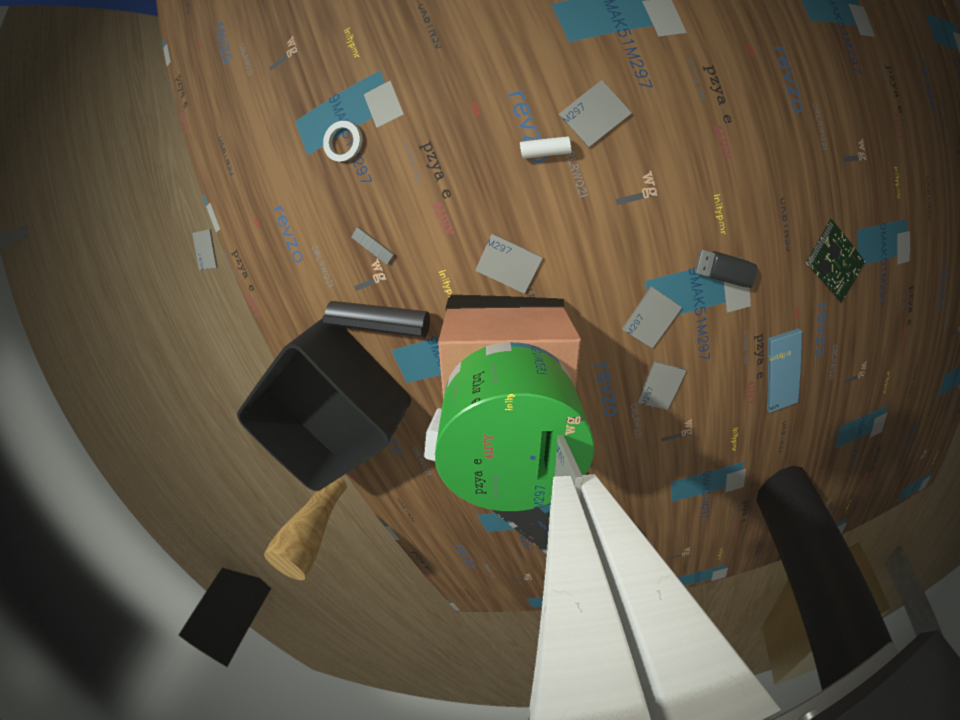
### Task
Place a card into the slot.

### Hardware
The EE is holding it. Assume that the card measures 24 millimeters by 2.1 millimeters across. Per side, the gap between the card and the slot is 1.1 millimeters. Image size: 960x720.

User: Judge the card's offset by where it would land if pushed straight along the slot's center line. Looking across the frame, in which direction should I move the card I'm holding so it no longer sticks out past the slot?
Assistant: To the left.
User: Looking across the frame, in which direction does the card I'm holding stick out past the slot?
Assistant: To the right.
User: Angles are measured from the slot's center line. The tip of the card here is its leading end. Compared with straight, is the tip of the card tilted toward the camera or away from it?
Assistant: The tip is tilted 15° away from the camera.
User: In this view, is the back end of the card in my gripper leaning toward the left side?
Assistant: No
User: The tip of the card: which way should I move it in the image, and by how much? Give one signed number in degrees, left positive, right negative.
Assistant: -4°
